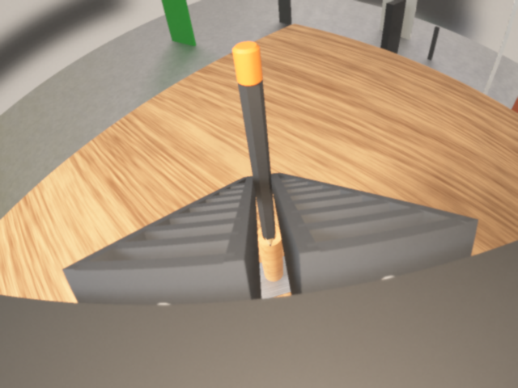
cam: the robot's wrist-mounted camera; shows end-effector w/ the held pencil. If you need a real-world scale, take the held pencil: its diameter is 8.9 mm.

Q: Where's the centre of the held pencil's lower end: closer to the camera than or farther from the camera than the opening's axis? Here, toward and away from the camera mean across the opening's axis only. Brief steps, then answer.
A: Leading end at (270, 245), opening at (269, 234)
Gap along the axis ≈ 6.1 mm
Pushed straight in, it lands at (270, 249)
Its miss has a component of 14.7 px closer to the camera
Scale that way ≈ 1.25 px/mm
Offset = 14.7 / 1.25 = 11.8 mm
Answer: Closer
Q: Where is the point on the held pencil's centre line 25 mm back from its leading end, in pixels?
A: (268, 227)
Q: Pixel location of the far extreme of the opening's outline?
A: (268, 228)
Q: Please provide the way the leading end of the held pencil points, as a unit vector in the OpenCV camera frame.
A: [0.09, 0.61, 0.79]
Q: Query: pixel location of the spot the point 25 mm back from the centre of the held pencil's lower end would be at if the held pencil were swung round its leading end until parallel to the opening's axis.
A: (268, 227)
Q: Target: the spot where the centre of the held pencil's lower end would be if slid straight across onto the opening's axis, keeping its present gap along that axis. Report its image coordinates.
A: (268, 230)
